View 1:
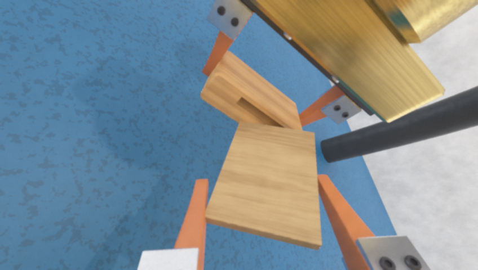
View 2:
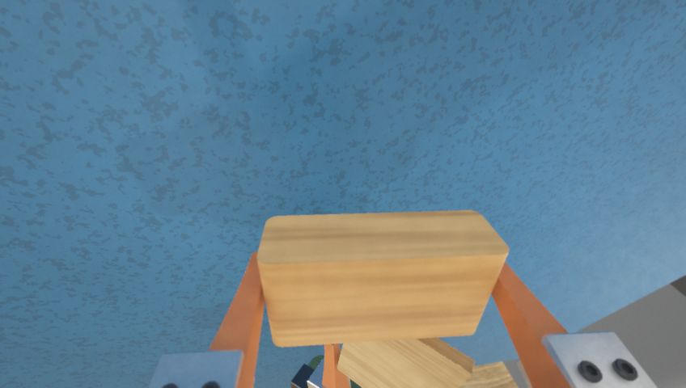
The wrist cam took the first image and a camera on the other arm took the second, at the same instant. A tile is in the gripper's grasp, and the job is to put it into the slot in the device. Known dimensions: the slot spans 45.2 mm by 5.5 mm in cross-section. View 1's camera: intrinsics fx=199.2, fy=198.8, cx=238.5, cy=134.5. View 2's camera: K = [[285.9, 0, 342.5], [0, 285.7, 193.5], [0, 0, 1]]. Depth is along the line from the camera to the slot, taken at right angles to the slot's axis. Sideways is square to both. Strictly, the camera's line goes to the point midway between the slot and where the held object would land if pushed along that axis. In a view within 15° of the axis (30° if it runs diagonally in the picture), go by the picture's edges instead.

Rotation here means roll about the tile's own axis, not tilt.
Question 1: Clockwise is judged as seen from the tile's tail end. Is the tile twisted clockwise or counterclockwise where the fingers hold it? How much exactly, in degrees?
counterclockwise, 1°

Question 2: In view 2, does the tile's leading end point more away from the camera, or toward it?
toward
